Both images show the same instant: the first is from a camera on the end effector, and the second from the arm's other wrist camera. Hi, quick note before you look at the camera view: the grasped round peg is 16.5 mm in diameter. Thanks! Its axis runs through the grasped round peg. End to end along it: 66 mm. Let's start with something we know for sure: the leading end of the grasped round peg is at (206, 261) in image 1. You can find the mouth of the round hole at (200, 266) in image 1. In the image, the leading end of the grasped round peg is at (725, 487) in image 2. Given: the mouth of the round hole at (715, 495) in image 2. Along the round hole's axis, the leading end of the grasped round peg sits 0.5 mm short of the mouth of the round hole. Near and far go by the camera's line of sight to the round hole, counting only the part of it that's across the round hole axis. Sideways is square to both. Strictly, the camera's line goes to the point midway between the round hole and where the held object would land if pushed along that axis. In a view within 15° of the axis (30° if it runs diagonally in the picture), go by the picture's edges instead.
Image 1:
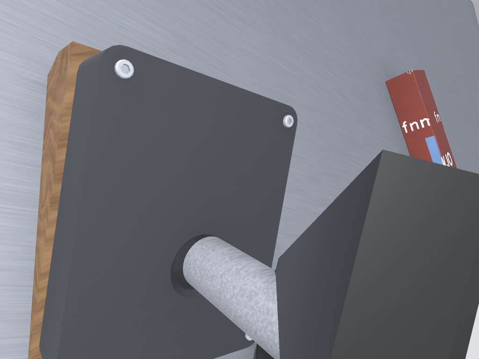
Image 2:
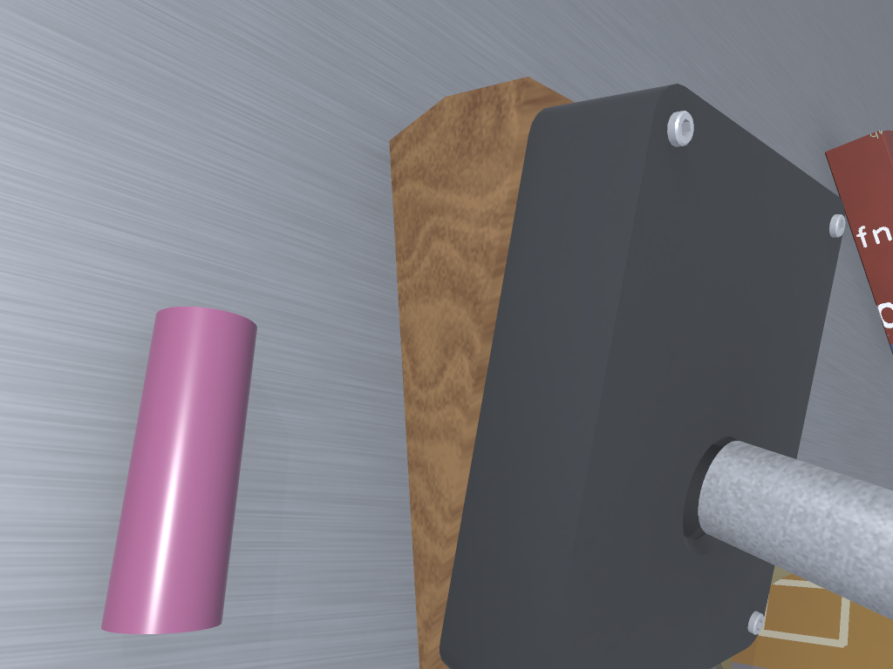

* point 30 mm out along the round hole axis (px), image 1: (267, 310)
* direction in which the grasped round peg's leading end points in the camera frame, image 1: [-0.61, -0.18, 0.77]
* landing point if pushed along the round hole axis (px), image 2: (722, 486)
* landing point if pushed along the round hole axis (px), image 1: (205, 261)
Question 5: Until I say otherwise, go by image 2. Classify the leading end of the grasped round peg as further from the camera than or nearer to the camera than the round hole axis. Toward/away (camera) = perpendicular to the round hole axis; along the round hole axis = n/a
further
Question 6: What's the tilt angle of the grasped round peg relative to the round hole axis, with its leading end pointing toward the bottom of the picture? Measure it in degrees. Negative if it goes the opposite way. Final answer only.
-2
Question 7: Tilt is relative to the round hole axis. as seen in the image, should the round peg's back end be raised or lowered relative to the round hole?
it should be raised.
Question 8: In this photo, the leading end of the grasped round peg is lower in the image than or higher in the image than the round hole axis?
higher
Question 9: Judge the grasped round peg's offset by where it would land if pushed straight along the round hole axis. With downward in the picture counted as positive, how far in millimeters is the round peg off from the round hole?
-1.8 mm
